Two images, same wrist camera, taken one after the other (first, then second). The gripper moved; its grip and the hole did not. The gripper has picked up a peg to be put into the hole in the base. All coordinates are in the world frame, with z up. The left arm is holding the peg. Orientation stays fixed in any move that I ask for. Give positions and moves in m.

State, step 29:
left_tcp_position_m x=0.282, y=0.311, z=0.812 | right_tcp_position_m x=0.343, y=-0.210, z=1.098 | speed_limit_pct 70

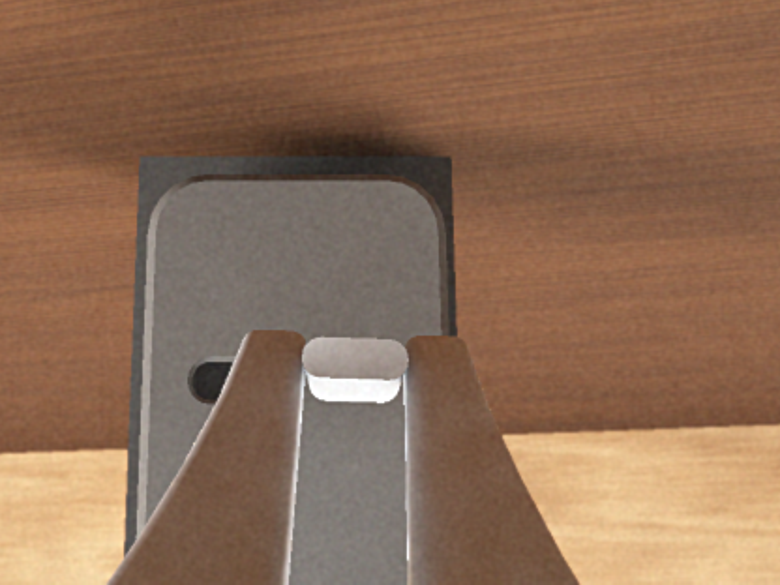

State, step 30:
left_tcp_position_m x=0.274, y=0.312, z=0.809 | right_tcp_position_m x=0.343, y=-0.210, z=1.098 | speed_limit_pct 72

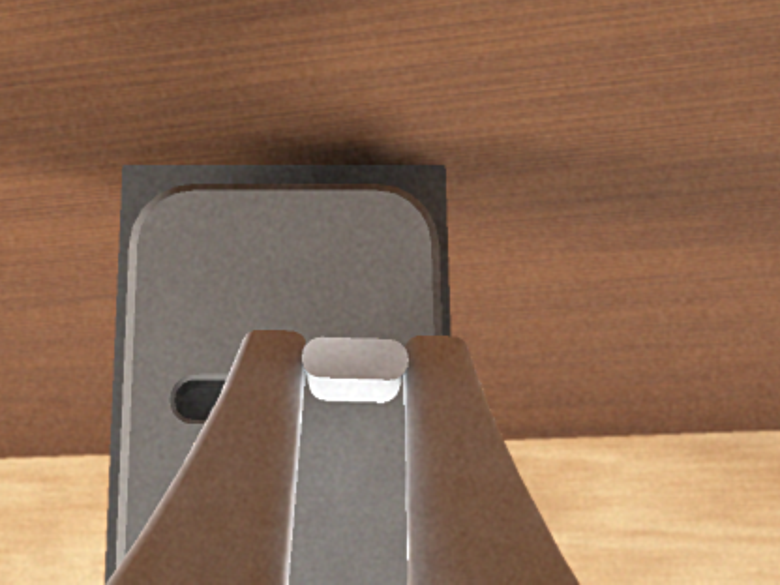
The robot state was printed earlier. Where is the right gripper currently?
x=0.343, y=-0.210, z=1.098

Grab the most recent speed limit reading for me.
72%
